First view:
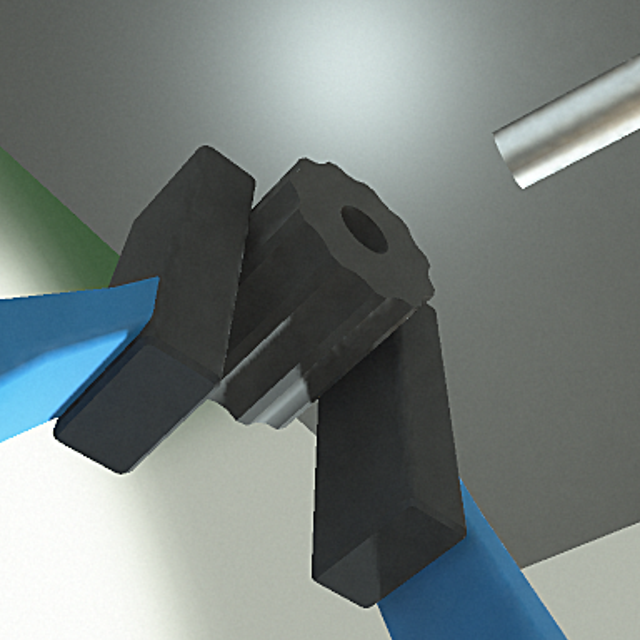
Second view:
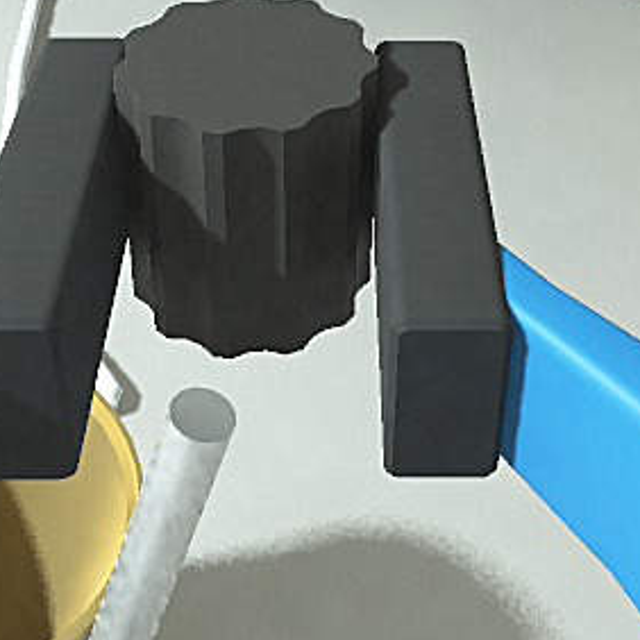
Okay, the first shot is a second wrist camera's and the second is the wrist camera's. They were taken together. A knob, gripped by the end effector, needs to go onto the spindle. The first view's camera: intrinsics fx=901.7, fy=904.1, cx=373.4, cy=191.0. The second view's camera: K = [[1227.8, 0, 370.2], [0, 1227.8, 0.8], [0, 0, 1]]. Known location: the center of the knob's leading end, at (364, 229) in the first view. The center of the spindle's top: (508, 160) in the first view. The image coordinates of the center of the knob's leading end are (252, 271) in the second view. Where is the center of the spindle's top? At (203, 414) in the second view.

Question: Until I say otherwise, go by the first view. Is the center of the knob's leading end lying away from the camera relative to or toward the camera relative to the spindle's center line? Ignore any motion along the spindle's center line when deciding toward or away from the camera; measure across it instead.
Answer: Away
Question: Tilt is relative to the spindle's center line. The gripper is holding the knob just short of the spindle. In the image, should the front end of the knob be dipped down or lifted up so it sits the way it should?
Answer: down
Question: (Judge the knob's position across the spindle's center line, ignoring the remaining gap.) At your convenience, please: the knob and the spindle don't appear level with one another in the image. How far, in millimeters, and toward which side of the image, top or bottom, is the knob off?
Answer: Toward the top, 0.6 mm
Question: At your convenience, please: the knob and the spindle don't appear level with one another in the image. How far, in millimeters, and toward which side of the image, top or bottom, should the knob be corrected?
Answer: Toward the bottom, 0.6 mm
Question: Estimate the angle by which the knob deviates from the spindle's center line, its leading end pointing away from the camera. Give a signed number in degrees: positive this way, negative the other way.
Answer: -8
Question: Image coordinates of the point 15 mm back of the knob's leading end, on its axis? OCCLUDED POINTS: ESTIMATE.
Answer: (277, 313)
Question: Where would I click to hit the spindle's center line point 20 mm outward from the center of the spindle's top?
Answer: (343, 247)
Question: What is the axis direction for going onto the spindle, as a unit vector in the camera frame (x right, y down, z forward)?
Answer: [0.85, -0.46, -0.25]
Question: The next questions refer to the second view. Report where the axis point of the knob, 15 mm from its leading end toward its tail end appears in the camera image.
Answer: (249, 133)
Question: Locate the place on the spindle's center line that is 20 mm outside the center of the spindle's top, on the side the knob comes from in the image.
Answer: (260, 257)
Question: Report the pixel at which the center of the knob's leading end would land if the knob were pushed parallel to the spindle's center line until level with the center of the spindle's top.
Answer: (204, 404)
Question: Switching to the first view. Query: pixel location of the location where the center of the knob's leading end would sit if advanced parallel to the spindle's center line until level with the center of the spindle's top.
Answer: (506, 154)
